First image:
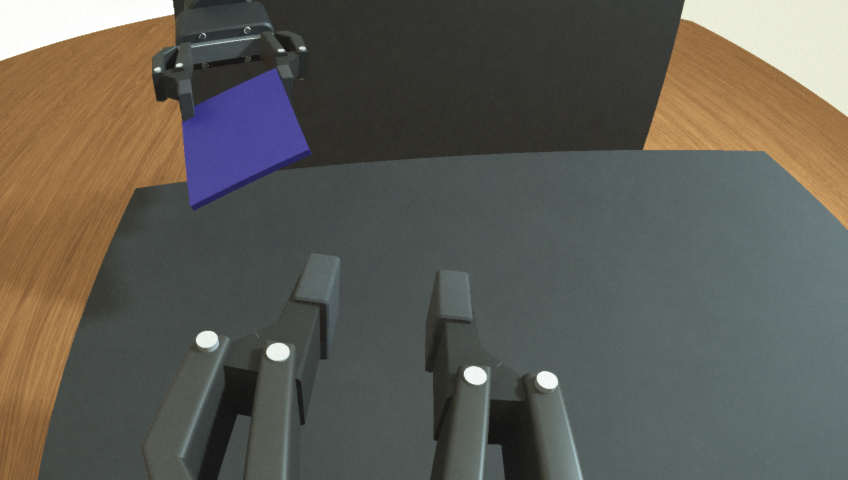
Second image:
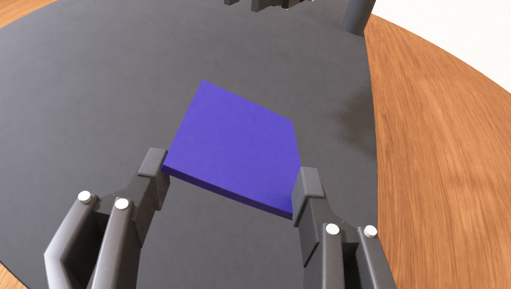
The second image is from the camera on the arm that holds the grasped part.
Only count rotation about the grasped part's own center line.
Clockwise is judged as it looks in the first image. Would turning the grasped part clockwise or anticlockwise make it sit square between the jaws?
Clockwise

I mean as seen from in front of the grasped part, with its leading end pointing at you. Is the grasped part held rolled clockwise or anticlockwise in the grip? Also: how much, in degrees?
Anticlockwise, 19°

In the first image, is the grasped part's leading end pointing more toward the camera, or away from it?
Toward

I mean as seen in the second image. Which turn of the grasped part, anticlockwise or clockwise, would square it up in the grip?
Anticlockwise
